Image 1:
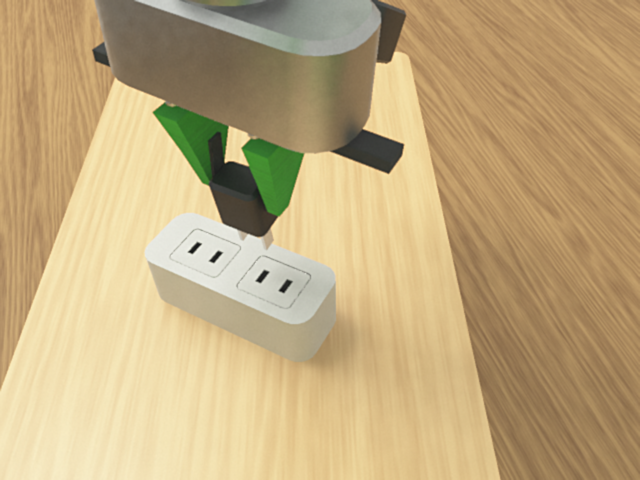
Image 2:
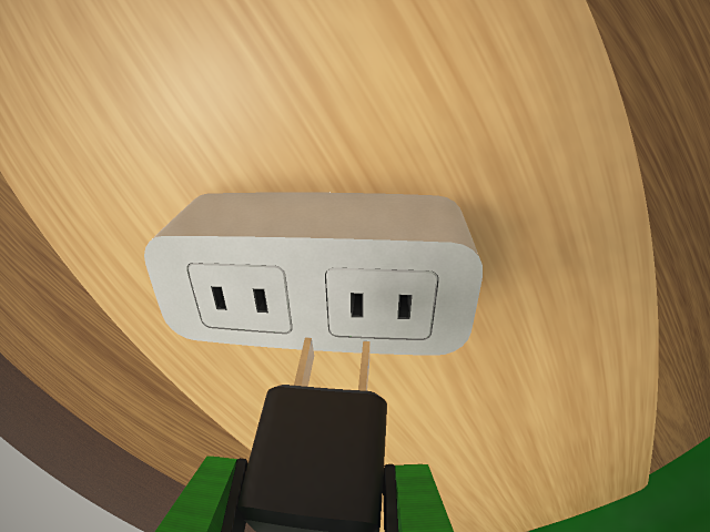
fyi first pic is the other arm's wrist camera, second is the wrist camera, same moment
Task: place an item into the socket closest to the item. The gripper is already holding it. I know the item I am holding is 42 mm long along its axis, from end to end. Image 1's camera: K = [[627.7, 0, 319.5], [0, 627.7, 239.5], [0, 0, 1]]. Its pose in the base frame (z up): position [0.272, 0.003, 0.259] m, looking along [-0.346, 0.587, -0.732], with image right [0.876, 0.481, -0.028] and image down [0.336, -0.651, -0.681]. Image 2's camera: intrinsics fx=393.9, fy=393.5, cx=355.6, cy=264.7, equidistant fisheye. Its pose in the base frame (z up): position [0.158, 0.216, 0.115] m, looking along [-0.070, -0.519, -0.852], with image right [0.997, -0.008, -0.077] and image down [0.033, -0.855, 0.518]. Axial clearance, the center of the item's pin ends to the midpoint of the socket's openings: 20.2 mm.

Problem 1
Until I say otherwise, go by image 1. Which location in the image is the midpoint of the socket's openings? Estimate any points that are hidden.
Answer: (274, 281)

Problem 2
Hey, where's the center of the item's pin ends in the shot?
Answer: (257, 240)

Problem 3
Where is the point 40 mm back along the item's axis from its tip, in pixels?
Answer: (239, 181)

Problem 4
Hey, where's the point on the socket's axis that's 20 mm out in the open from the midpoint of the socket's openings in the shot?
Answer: (270, 252)

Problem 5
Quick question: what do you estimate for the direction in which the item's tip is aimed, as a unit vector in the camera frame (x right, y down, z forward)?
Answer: [0.10, 0.60, 0.79]

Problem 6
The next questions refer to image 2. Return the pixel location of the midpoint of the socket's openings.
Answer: (380, 306)

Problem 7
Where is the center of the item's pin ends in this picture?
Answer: (338, 347)

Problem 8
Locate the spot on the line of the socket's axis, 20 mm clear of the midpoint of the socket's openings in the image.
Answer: (378, 359)

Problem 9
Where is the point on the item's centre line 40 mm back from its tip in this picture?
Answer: (310, 526)

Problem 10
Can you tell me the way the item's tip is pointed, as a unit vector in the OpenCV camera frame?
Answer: [0.09, -0.62, 0.78]

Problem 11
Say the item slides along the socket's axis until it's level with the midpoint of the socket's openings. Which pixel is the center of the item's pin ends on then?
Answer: (346, 294)

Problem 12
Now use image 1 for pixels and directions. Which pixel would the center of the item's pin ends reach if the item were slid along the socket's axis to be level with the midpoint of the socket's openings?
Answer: (261, 269)

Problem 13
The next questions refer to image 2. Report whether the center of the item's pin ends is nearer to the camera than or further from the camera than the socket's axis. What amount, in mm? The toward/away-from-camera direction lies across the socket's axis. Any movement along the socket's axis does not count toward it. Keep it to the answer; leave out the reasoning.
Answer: nearer, 3 mm

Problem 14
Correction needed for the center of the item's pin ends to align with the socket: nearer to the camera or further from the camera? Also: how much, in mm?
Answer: further, 3 mm

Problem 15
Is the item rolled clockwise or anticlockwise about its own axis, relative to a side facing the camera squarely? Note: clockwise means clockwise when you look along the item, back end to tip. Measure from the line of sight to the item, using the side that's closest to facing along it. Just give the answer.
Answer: anticlockwise

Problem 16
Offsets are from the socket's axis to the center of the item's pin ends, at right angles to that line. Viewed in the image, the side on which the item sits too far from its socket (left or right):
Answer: Left

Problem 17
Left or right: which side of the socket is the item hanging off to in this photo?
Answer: left

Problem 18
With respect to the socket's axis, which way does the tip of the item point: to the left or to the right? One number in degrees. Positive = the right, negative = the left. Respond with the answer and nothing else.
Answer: 0

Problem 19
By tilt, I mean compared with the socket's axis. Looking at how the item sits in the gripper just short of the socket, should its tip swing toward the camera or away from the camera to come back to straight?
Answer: Its tip should swing 7° away from the camera.

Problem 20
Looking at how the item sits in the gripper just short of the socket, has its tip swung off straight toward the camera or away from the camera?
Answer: Its tip has swung 7° toward the camera.

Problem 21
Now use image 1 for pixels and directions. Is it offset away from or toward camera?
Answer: Away
